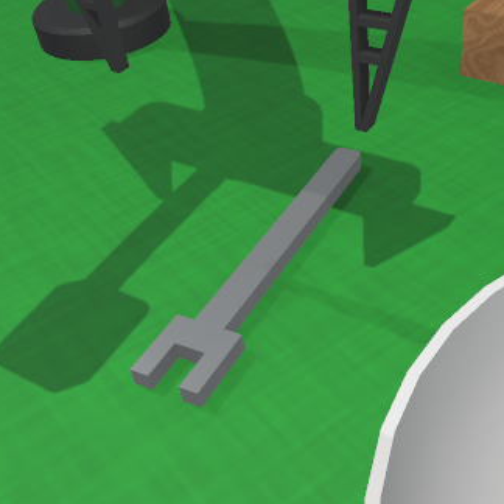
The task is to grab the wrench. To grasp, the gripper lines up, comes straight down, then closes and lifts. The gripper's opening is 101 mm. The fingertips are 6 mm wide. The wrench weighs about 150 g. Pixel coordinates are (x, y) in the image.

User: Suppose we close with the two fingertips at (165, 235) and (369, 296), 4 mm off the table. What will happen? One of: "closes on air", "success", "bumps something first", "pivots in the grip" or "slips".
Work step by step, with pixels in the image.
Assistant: Way in: clear.
The fingers overlap it by 4 mm from their tips.
Width at the pads: 13 mm
Once gripped, the pads press on it head-on.
Weight: about 150 g
Center of mass: (263, 264), 0 mm horizontally from the middle of where it's gripped
The pads can hold that.
Answer: success
